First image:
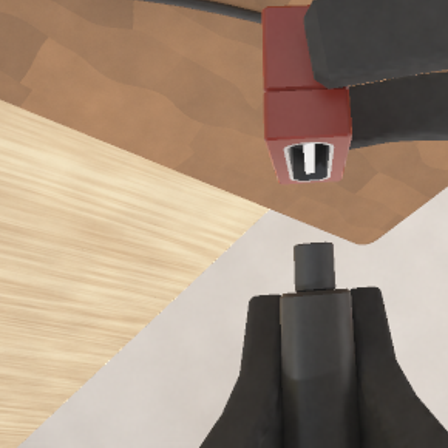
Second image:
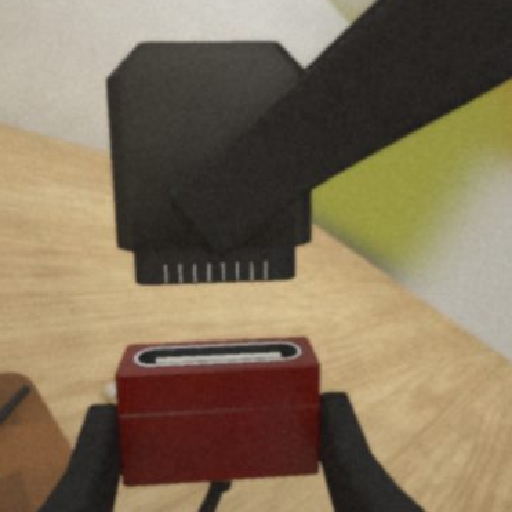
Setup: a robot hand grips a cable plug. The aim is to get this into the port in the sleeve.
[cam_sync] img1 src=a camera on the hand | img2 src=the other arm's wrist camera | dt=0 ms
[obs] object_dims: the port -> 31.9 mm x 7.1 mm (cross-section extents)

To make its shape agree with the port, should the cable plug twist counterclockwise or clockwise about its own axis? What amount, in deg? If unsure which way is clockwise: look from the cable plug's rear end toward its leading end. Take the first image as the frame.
0 degrees

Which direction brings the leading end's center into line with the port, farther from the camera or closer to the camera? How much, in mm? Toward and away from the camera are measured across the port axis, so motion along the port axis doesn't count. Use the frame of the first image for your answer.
0.0 mm

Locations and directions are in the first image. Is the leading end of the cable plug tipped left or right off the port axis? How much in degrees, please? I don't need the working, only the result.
0 degrees

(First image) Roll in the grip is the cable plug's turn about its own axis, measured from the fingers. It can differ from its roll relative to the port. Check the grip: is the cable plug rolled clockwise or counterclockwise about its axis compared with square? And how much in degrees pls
0 degrees

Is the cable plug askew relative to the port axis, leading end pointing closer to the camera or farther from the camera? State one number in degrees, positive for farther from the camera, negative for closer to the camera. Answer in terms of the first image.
0
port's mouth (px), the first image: x=309, y=164
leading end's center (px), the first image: x=313, y=249
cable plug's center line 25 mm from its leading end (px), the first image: x=320, y=408
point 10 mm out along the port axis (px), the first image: x=312, y=218
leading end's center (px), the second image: x=216, y=278
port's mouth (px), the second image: x=218, y=353
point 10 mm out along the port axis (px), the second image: x=217, y=306
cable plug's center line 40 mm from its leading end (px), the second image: x=210, y=65
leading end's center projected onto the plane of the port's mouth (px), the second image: x=218, y=353
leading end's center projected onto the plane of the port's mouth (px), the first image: x=309, y=164

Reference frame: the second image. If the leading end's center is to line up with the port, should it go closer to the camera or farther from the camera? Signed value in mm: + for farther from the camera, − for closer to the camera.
0.0

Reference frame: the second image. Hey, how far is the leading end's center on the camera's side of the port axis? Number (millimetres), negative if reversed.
0.0
